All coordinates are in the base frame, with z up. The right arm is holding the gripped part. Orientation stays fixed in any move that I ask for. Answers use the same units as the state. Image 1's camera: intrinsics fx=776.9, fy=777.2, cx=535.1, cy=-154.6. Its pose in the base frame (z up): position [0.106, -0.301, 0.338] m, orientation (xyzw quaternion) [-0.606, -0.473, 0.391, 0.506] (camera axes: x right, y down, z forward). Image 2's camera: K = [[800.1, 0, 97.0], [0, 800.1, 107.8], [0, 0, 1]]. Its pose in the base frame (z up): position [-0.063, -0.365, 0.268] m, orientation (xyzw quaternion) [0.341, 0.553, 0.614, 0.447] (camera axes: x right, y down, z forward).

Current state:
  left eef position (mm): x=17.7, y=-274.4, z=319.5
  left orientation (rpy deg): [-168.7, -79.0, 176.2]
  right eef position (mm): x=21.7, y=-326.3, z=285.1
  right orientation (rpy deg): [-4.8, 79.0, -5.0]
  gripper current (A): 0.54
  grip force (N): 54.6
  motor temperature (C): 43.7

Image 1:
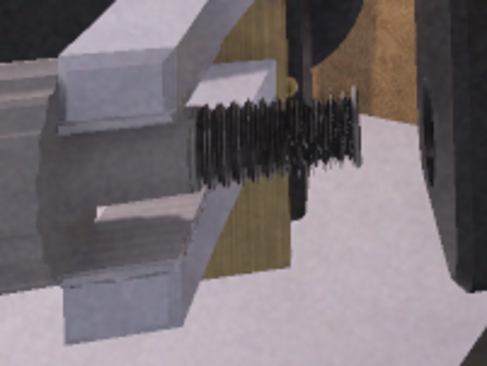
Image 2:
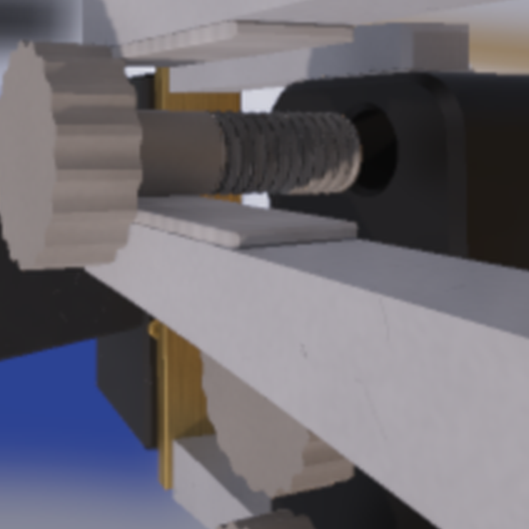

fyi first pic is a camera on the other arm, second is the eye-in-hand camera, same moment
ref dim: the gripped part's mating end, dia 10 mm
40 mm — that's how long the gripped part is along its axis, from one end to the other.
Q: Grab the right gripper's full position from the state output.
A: x=21.7, y=-326.3, z=285.1
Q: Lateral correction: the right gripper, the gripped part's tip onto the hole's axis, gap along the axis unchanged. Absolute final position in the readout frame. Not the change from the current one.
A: x=26.1, y=-326.3, z=285.9
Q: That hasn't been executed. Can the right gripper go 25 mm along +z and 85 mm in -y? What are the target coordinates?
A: x=21.7, y=-411.3, z=310.1
